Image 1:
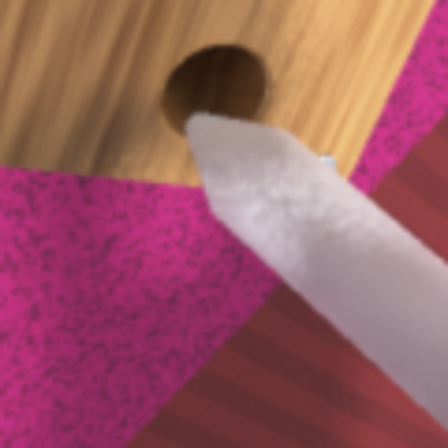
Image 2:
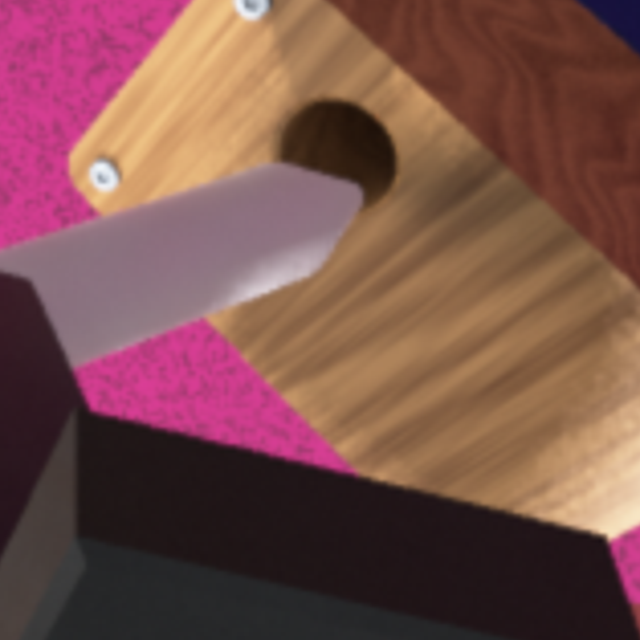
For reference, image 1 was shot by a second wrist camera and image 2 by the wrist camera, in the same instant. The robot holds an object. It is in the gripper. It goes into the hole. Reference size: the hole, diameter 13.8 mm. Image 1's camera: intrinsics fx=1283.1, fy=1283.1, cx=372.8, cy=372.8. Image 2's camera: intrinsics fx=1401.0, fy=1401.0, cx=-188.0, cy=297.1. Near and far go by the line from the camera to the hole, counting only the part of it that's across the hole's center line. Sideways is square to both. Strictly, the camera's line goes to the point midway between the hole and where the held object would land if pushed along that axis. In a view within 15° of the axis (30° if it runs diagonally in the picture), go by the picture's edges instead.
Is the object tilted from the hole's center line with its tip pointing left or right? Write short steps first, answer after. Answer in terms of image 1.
Tip at (196, 125)
30 mm back along its center line: (357, 267)
If it were straight, that would be at (294, 286)
The difference has a component of 63.7 px right
At about 9.36 px/mm, that's 63.7 / 9.36 = 6.8 mm
Its rear end leans asin(6.8 / 30) = 13° that way, so its tip points left
Answer: Left
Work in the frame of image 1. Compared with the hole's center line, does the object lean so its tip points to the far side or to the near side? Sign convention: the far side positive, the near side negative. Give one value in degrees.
-8
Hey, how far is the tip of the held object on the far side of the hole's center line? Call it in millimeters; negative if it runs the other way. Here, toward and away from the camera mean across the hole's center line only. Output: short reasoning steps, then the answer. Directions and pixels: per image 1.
Image 1: tip at (196, 125), hole at (216, 97)
Image 2: tip at (351, 196), hole at (334, 159)
Let g be the gap along the axis, d the offset away from image 1's camera, and s the offset to the right in image 1
s ≈ -3.9 mm
In image 1 it looks 1.5 mm out along the axis: 0.64 g + 0.77 d + 0.01 s = 1.5
In image 2 it looks 1.4 mm out along the axis: 0.52 g - 0.54 d + 0.66 s = 1.4
Solving: g = 5.2 mm, d = -2.3 mm
Answer: -2.3
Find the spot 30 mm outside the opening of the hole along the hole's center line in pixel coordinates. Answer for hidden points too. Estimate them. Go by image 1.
(314, 249)
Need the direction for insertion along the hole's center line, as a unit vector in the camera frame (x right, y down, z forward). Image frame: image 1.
[-0.43, -0.68, 0.59]
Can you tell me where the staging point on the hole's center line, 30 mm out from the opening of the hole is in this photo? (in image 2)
(207, 266)
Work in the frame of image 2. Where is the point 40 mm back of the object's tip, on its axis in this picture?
(85, 291)
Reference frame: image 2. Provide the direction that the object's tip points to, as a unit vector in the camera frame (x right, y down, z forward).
[0.83, -0.26, 0.50]
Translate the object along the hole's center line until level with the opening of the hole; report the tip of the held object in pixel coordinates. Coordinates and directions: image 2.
(369, 179)
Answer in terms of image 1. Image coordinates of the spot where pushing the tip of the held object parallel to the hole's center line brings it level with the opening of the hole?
(181, 101)
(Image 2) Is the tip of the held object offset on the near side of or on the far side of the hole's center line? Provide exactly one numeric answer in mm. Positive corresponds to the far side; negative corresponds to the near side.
-1.4
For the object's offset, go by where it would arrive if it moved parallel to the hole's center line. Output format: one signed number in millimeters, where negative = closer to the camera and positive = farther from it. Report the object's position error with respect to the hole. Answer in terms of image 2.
-1.4
